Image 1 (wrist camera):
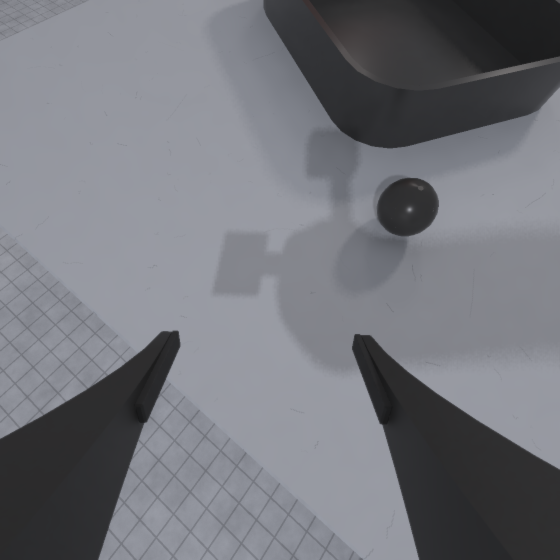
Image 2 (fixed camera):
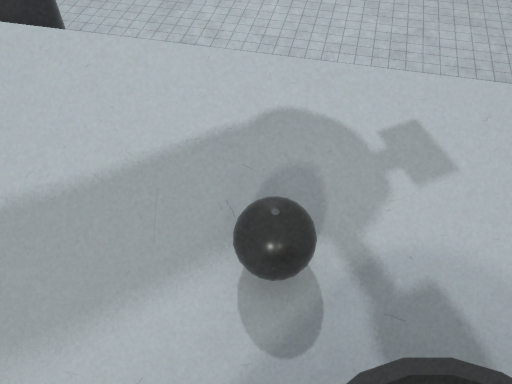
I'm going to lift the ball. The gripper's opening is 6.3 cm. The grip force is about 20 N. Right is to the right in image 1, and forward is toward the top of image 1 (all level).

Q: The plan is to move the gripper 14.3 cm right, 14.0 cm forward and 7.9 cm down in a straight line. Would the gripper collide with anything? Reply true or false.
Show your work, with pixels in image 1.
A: Path of the gripper's tip: (267, 339) to (442, 192)
Height above the table: 9.4 cm to 1.5 cm
After 17.6 cm, a finger hits the ball at (385, 205).
Answer: true
